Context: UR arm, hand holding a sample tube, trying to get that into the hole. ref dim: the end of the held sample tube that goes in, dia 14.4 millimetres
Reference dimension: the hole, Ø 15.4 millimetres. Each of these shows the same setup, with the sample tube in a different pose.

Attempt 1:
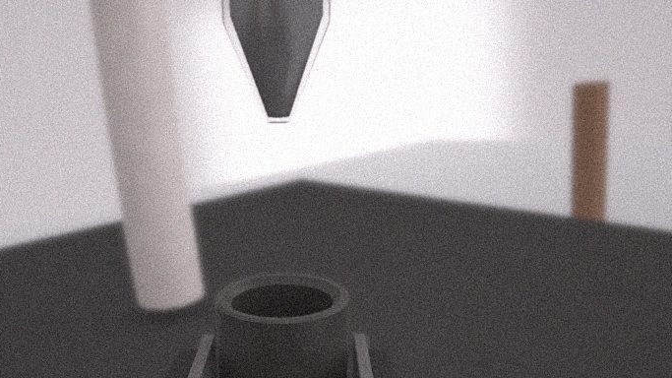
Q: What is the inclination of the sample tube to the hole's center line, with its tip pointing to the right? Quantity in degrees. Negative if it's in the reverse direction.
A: 0.0
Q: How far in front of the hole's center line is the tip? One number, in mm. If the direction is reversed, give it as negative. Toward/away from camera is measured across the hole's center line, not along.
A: 0
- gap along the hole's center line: 25 mm

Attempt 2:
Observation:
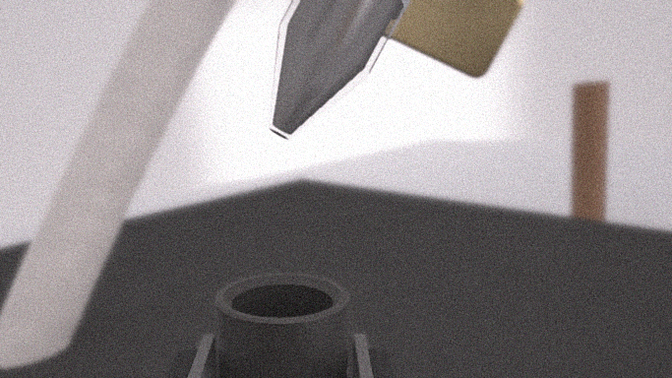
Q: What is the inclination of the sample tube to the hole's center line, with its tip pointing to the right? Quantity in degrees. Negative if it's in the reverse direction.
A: -29.6
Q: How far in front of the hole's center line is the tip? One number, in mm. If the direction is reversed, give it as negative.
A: 0
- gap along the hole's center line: 24 mm
